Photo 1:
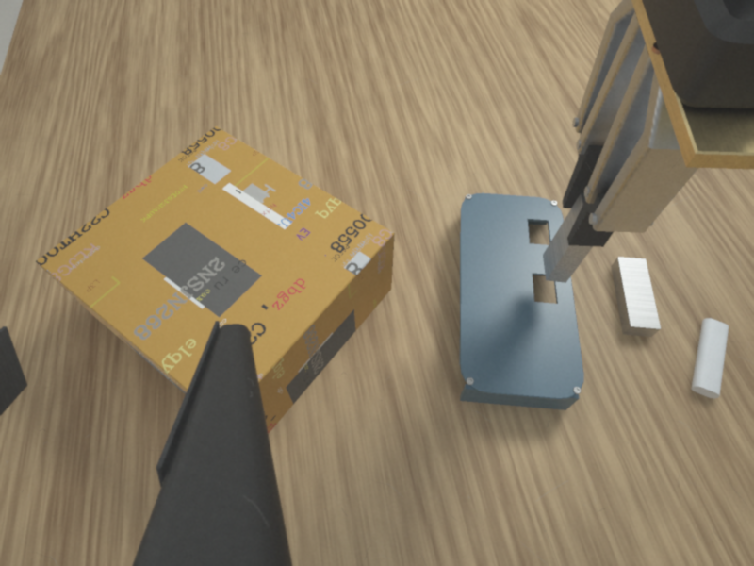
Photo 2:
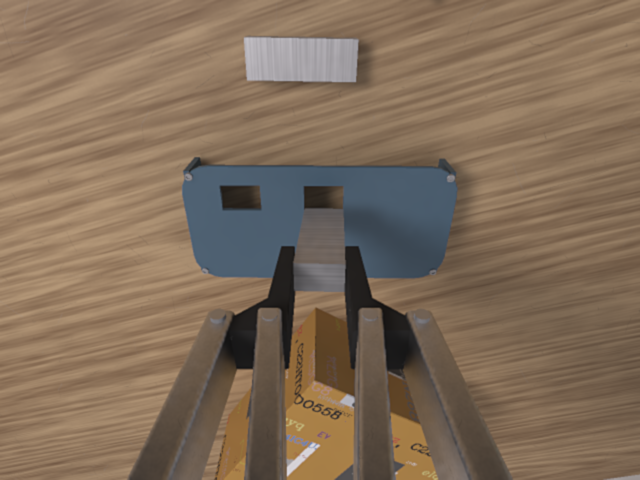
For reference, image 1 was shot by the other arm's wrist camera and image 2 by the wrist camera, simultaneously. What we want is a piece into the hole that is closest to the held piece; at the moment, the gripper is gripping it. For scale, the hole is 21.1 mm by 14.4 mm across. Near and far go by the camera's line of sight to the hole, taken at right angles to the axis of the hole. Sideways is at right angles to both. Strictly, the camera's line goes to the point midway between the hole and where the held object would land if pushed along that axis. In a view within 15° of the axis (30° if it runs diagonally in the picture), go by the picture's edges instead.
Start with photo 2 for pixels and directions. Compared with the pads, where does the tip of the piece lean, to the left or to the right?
Right
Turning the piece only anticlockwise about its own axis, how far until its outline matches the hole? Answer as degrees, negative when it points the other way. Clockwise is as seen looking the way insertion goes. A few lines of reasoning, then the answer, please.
Across its tip, its midline runs from (304, 219) to (343, 220)
Matched to the hole, that would run from (304, 219) to (343, 220)
So it's rolled about 0°
So: 0
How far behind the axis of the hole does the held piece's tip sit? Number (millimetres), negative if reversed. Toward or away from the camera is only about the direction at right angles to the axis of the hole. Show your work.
Photo 2: tip at (323, 219), hole at (323, 198)
Photo 1: tip at (554, 268), hole at (544, 288)
Let g be the gap along the axis, d the offset away from photo 2's camera, and s the offset to the right in photo 2
s ≈ -0.1 mm
In photo 2 it looks 10.3 mm out along the axis: 0.42 g + 0.91 d = 10.3
In photo 1 it looks 12.6 mm out along the axis: 0.58 g - 0.42 d - 0.7 s = 12.6
Solving: g = 22.3 mm, d = 1.0 mm
So: 1.0
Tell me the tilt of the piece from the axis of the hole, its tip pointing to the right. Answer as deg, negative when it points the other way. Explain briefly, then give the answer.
Tip at (323, 219)
50 mm back along its center line: (319, 273)
If it were straight, that would be at (325, 282)
The difference has a component of 5.5 px to the left
At about 2.7 px/mm, that's 5.5 / 2.7 = 2.0 mm
Its back end leans asin(2.0 / 50) = 2° that way, so its tip points to the right
So: 2
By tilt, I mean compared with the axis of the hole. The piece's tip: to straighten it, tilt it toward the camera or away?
Toward, by 5°.
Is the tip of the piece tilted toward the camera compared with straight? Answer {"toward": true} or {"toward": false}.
{"toward": false}
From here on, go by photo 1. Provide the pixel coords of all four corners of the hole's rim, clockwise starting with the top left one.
(531, 272), (554, 274), (557, 303), (534, 301)
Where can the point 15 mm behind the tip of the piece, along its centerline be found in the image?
(564, 253)
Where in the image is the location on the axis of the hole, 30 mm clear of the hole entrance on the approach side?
(560, 261)
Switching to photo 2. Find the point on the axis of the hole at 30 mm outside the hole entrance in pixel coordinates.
(324, 225)
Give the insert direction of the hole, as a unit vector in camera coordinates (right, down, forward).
[0.00, -0.51, 0.86]
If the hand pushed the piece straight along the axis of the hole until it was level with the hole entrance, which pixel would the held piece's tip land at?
(323, 200)
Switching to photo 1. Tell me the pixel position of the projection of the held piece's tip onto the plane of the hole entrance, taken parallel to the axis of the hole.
(543, 287)
